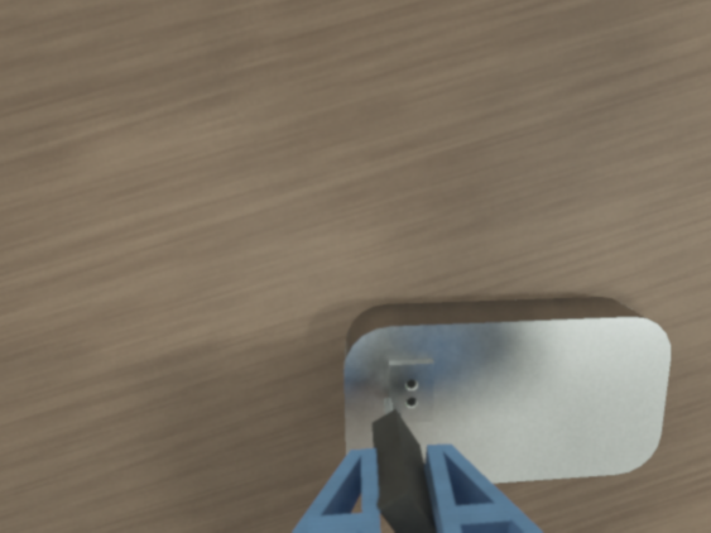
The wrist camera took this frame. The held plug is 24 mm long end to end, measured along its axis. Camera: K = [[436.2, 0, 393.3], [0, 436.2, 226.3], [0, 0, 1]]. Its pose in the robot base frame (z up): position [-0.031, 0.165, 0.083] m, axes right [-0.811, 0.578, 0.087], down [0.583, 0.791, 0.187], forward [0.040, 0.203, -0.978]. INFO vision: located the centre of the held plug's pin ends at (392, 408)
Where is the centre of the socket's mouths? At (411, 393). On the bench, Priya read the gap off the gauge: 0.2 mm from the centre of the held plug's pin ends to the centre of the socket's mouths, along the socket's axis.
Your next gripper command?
Twist the held plug 31° clockwise, as seen from its rear end. Shift the held plug 3.8 mm right and 2.0 mm toward the camera. Then guide it straight in.
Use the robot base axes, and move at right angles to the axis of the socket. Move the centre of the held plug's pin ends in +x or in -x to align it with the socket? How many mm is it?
-x, 4.3 mm
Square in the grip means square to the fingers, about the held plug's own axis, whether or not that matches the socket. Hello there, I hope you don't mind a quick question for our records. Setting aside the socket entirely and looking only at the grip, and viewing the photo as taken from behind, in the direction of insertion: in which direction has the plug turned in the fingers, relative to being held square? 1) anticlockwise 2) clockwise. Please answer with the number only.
1
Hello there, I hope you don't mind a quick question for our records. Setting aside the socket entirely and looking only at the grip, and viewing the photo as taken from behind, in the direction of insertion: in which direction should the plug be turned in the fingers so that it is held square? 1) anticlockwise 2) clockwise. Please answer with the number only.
2
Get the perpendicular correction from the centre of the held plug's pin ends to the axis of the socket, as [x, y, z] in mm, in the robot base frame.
[-4.3, -0.1, 0.0]
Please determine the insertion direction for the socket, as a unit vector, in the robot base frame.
[0.00, 0.00, -1.00]
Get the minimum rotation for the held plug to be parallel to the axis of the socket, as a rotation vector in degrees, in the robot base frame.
[0, 0, 0]
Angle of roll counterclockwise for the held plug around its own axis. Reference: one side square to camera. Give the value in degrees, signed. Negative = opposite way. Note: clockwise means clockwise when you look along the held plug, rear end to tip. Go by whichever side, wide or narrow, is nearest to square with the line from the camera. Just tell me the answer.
24
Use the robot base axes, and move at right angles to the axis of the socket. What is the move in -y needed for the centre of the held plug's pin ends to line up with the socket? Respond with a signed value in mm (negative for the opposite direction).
0.1
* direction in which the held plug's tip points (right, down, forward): [-0.09, -0.19, 0.98]
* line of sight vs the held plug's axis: 34°
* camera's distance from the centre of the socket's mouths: 8.4 cm
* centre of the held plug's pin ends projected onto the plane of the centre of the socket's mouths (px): (392, 407)
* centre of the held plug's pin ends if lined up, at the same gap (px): (411, 394)
